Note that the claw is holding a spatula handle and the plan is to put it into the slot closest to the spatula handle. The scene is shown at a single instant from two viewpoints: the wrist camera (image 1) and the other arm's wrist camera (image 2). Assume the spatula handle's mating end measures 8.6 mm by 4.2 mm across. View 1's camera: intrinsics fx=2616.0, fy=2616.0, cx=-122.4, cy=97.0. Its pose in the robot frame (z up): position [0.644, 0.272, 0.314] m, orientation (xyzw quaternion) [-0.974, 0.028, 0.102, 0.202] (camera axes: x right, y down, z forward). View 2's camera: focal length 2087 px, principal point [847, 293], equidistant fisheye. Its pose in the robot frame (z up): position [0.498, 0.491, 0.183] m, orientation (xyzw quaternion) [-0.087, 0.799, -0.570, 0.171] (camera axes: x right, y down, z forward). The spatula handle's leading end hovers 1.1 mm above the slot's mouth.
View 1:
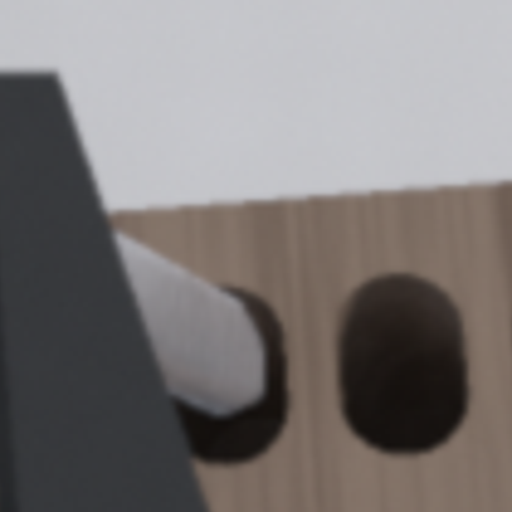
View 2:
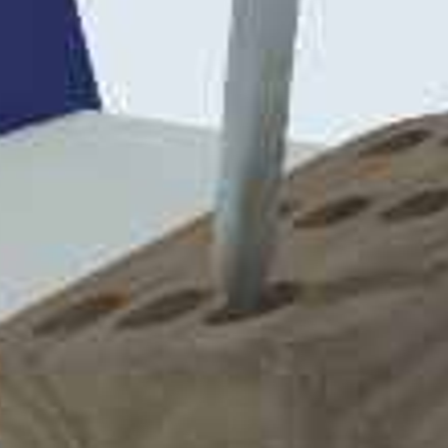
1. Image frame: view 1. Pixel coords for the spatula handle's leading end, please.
[247, 368]

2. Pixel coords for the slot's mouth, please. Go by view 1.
[223, 374]

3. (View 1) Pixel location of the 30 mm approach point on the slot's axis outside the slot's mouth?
[179, 233]

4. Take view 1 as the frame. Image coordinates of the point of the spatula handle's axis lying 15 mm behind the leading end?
[147, 315]

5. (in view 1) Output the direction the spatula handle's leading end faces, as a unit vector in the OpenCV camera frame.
[0.55, 0.32, 0.77]

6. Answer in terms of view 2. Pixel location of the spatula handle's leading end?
[242, 292]

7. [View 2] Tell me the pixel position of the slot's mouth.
[259, 302]

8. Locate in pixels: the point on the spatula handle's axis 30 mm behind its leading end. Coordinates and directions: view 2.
[264, 15]

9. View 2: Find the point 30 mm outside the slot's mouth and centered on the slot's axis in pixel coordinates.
[188, 17]

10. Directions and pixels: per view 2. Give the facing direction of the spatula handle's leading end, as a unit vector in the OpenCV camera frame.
[-0.18, 0.90, 0.40]

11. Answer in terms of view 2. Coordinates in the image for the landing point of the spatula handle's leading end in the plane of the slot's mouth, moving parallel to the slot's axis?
[245, 303]

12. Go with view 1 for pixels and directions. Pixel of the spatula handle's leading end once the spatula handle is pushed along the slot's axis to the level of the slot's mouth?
[248, 372]

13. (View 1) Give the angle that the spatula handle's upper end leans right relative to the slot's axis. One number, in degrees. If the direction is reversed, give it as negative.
-21

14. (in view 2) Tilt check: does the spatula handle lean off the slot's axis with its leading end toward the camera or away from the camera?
Away

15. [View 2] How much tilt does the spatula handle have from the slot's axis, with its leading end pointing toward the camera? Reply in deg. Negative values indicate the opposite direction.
-14
